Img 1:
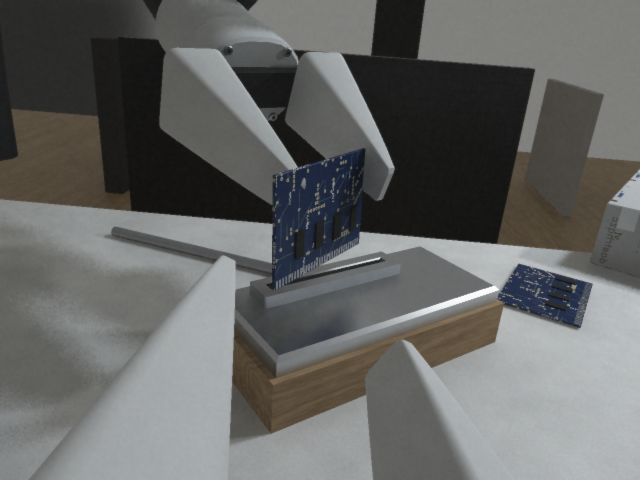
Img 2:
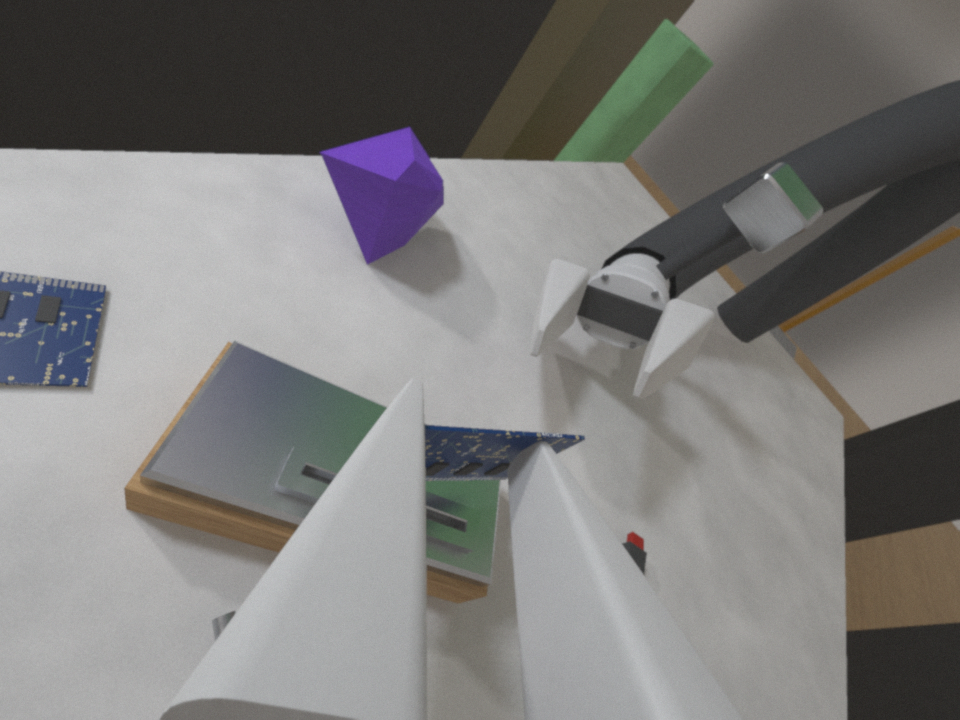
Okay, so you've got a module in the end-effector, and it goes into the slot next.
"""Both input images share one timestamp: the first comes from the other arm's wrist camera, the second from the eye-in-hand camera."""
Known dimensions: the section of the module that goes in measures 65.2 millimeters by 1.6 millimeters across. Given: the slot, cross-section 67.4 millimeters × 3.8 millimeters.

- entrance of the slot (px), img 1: (329, 271)
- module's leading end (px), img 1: (319, 264)
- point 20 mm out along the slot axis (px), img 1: (333, 234)
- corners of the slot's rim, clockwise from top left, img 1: (267, 284), (380, 257), (384, 260), (271, 288)
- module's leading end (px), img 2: (438, 478)
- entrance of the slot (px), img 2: (390, 499)
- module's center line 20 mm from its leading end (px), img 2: (465, 462)
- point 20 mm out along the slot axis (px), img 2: (412, 482)
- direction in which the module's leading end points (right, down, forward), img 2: [-0.54, 0.48, 0.69]
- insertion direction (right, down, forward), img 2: [-0.53, 0.51, 0.68]
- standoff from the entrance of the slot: 11.0 mm
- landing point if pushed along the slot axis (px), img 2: (425, 487)
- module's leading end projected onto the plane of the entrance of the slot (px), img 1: (318, 285)

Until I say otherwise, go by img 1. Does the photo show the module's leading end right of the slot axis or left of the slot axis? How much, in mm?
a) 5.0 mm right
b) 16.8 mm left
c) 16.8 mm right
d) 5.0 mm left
d

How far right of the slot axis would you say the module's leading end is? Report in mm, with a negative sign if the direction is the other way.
-5.0

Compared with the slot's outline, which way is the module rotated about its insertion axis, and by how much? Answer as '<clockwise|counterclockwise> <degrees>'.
counterclockwise 20.8

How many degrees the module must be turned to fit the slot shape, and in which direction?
20.8° clockwise

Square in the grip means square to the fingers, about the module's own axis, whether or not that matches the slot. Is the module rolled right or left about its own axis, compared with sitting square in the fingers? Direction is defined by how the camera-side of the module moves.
right

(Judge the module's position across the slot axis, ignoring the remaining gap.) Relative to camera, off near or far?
Near

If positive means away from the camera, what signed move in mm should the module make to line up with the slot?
+15.4 mm

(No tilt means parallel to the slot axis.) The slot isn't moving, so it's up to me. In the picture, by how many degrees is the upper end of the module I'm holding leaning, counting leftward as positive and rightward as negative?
1.7°

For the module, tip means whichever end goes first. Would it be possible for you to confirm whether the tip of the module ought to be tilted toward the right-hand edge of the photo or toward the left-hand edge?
It ought to be tilted toward the left-hand edge.
